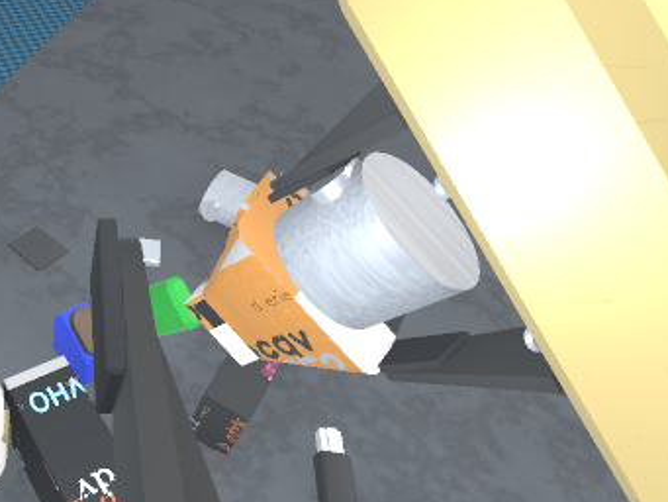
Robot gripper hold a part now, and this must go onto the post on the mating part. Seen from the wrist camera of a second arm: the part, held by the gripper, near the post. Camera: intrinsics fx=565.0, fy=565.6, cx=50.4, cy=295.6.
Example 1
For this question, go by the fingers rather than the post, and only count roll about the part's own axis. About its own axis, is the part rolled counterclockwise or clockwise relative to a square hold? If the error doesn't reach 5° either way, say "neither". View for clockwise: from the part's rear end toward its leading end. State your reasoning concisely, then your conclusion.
Across its leading end, its midline runs from [194, 291] to [251, 352]
Square in the fingers, that would run from [197, 287] to [248, 356]
So it's rolled about 9° counterclockwise
So: counterclockwise
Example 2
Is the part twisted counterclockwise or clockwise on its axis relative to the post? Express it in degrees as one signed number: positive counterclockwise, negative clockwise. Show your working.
Across its leading end, its midline runs from [194, 291] to [251, 352]
Matched to the post, that would run from [199, 286] to [246, 357]
So it's rolled about 14° counterclockwise
So: +14
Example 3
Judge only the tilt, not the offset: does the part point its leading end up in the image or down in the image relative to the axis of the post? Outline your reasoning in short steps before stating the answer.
Leading end at [223, 321]
50 mm back along its center line: [338, 262]
If it were straight, that would be at [333, 297]
The difference has a component of 32.5 px up in the image
At about 3.57 px/mm, that's 32.5 / 3.57 = 9.1 mm
Its rear end leans asin(9.1 / 50) = 10° that way, so its leading end points down in the image
So: down
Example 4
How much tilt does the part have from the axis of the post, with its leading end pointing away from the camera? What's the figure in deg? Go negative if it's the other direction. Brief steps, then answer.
Leading end at [223, 321]
50 mm back along its center line: [338, 262]
If it were straight, that would be at [333, 297]
The difference has a component of 19.3 px away from the camera
At about 2.66 px/mm, that's 19.3 / 2.66 = 7.3 mm
Its rear end leans asin(7.3 / 50) = 8° that way, so its leading end points toward the camera
So: -8
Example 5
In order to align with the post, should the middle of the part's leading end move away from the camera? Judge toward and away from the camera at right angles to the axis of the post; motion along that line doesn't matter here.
yes
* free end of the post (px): [186, 301]
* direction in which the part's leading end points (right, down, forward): [-0.41, 0.38, 0.83]
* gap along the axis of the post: 26.9 mm
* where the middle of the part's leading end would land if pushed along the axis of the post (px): [182, 330]
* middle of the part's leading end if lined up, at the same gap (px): [227, 289]
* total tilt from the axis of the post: 13°
